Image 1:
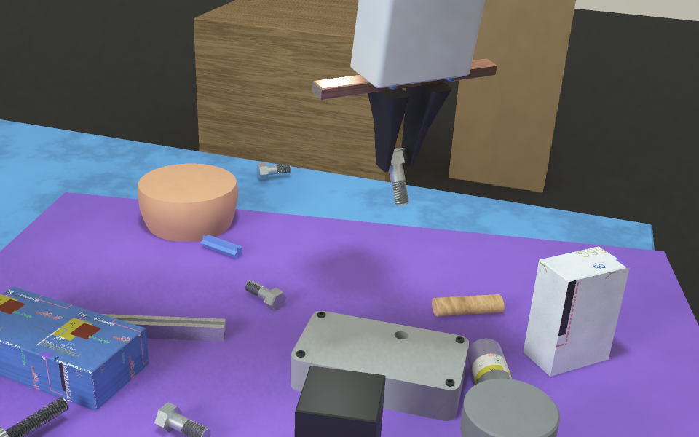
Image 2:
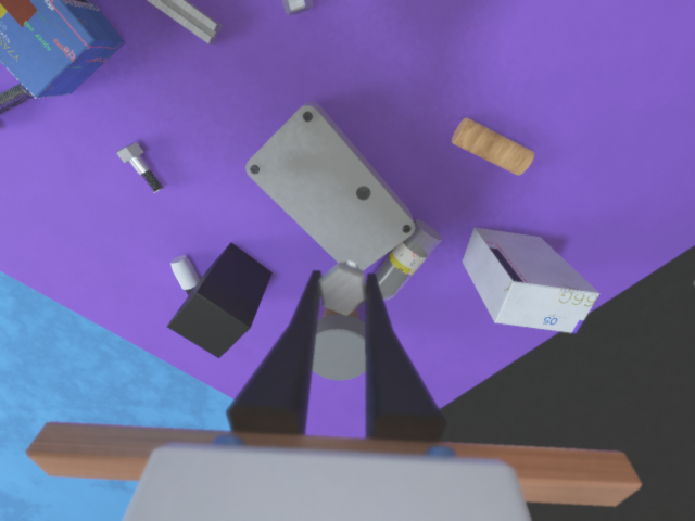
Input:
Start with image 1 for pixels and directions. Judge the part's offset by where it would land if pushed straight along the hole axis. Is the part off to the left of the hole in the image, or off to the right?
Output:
It's off to the left.

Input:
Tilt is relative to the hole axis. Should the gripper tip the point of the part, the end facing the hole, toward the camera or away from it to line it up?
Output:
Away from it

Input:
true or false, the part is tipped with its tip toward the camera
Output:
true

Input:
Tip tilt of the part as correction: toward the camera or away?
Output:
As correction, the tip should be tilted 14.6° away from the camera.

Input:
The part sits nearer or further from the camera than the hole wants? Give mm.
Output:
Nearer, 4 mm.

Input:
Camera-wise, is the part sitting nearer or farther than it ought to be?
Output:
nearer

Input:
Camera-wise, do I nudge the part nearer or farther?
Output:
farther

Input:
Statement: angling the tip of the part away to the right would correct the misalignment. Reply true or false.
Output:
false

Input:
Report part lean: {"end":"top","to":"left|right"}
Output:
{"end":"top","to":"left"}
